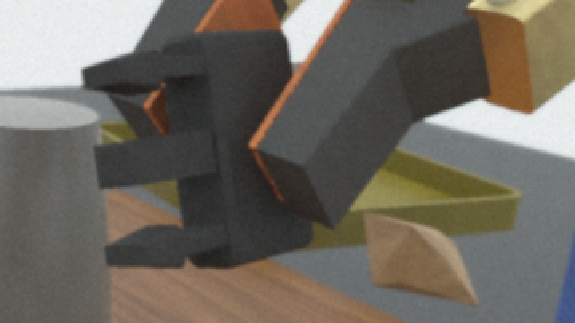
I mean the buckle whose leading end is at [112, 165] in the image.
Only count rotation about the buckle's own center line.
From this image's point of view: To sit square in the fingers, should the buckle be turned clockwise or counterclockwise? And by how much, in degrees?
Clockwise, 24°

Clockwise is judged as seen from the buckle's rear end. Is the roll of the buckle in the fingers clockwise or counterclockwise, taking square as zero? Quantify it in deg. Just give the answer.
Clockwise, 24°

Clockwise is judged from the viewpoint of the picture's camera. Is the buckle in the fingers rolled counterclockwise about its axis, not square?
Yes

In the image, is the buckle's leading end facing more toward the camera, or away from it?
Toward
